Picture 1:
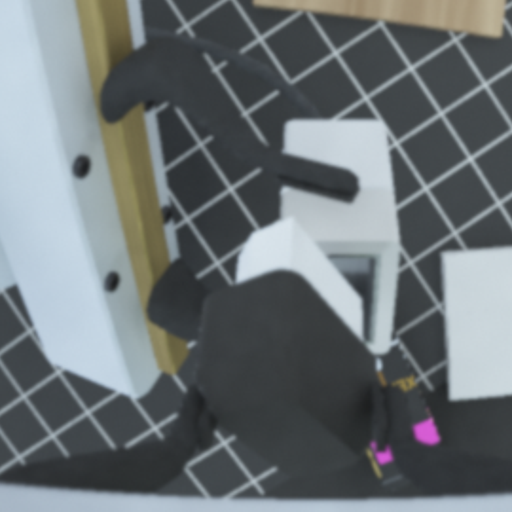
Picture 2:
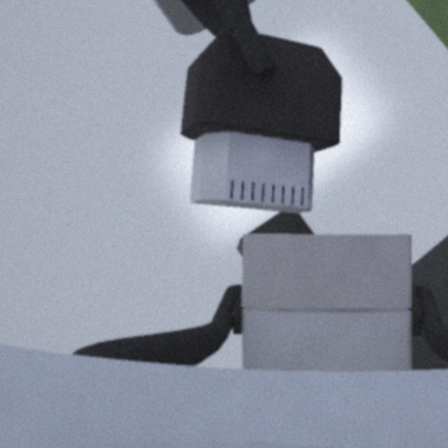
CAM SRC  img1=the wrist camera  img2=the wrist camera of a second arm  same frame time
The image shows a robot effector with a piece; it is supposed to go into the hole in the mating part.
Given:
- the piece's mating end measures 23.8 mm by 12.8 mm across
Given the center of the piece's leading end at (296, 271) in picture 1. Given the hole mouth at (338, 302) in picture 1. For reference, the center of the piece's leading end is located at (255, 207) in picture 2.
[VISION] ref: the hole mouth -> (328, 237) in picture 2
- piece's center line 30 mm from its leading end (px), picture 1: (291, 422)
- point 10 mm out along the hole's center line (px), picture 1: (339, 343)
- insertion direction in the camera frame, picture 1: [-0.03, -0.68, 0.73]
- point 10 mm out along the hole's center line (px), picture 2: (328, 189)
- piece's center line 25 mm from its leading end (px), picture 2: (263, 85)
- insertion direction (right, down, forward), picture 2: [0.00, 0.98, -0.20]
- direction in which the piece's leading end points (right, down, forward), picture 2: [-0.04, 0.98, -0.18]
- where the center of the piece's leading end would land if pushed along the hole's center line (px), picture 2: (254, 234)
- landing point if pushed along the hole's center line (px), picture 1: (297, 249)
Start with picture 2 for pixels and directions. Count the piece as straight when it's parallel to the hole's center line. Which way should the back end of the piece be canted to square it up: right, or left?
It should be canted left.
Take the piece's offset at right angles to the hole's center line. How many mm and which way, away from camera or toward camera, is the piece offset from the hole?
6.2 mm toward the camera.
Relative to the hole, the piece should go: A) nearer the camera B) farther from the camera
B
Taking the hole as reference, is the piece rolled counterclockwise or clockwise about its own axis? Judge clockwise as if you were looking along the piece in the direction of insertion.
counterclockwise
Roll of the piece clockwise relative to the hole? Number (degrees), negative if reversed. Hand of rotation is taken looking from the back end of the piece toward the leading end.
-30
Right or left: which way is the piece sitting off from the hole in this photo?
left
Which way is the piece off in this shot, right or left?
It's off to the left.
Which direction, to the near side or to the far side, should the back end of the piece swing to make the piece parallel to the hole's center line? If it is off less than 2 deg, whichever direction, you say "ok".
ok
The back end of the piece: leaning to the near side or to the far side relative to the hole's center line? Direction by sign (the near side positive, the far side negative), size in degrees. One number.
1
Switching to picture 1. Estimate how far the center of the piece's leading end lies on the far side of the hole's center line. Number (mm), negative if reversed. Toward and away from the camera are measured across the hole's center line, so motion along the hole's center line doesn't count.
-14.2
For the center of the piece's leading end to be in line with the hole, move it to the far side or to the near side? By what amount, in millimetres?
far side, 14.2 mm
